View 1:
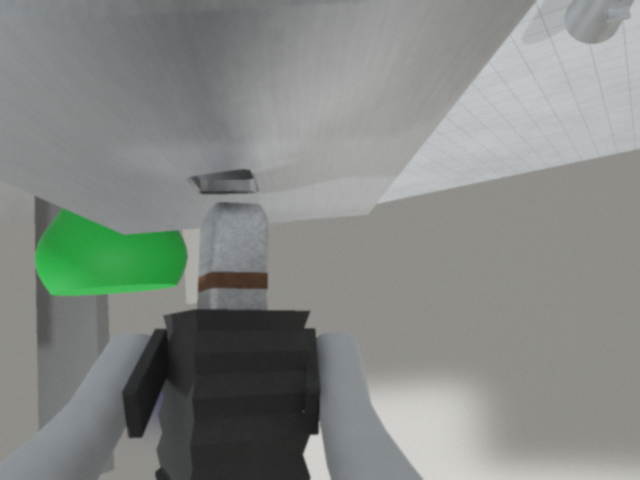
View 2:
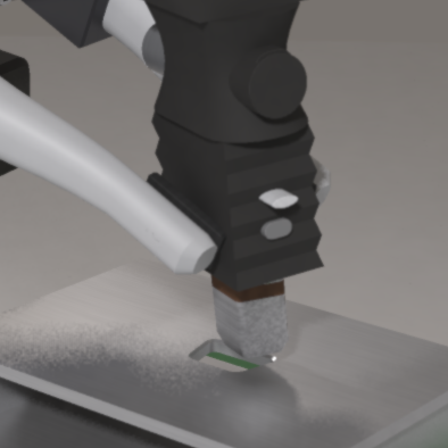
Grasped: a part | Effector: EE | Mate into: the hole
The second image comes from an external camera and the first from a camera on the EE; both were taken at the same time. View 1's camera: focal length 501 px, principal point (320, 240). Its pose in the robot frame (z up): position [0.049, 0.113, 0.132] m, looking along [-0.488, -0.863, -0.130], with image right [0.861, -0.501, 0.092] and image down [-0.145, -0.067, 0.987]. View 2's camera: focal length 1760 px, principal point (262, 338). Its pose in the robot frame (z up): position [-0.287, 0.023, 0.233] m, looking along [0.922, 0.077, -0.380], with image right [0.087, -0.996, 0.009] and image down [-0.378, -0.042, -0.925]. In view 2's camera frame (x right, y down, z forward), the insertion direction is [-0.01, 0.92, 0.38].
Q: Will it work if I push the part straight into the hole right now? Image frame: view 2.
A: Not yet. Tilt the part's back end 5° to the right and 2° further from the camera, pivoting on its tip. Roll it 23° anticlockwise, as seen from its back end. Move the part 4 mm to the left and 3 mm further from the camera. Then push it straight in.
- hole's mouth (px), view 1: (224, 184)
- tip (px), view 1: (232, 209)
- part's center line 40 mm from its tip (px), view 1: (225, 465)
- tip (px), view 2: (251, 345)
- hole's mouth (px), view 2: (228, 356)
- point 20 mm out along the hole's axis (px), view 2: (228, 249)
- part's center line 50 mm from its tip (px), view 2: (225, 68)
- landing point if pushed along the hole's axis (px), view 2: (251, 362)
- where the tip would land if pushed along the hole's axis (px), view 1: (230, 191)
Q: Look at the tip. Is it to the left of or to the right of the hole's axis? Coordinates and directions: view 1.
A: right
